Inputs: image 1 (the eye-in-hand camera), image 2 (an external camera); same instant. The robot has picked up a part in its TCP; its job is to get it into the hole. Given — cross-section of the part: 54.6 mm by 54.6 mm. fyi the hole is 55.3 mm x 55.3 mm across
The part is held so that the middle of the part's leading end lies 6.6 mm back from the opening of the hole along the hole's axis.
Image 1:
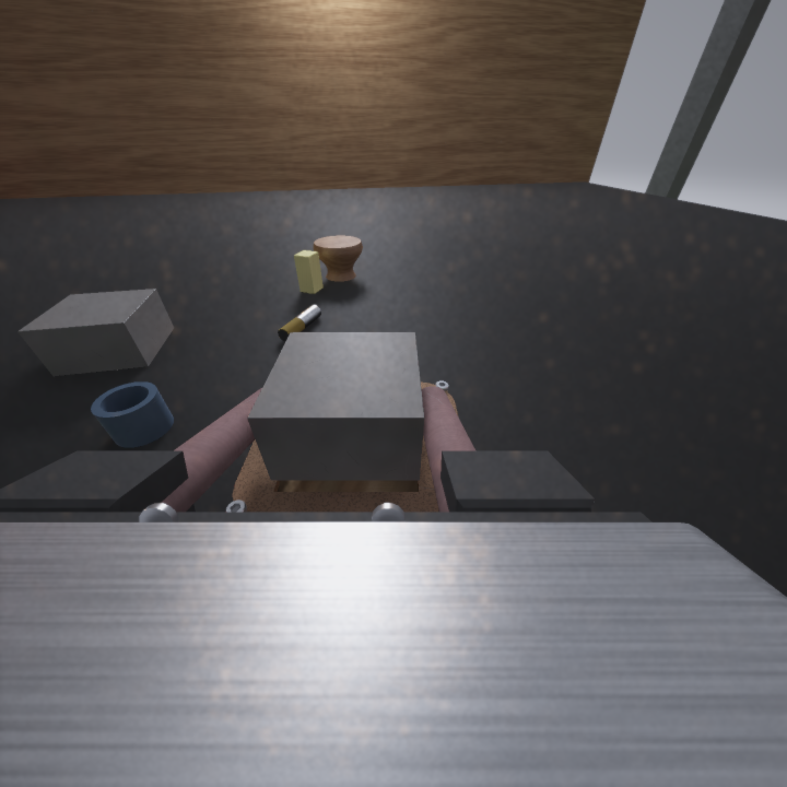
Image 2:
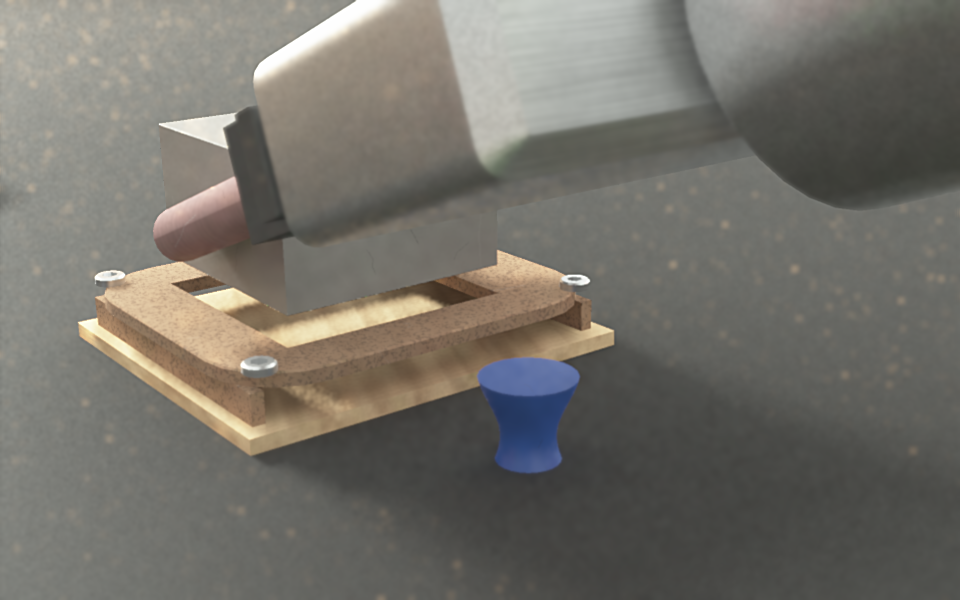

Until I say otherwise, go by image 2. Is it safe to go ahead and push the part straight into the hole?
Yes. It's lined up and straight, so guide it straight in.

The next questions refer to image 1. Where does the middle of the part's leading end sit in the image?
(352, 428)

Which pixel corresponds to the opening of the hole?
(353, 438)

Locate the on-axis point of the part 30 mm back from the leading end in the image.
(346, 371)

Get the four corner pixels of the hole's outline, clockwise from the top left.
(304, 398), (412, 398), (418, 492), (273, 492)

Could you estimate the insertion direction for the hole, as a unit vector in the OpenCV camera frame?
[0.00, 0.78, 0.63]

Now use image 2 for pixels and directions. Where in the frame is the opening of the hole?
(331, 288)

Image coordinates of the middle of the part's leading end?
(331, 260)

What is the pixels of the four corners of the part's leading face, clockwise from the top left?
(170, 256), (366, 216), (497, 265), (287, 316)

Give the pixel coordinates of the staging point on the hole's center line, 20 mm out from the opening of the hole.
(327, 204)

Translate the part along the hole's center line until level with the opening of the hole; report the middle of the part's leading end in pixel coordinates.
(332, 287)

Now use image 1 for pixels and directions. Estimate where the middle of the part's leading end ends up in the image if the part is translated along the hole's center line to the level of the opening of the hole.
(353, 438)
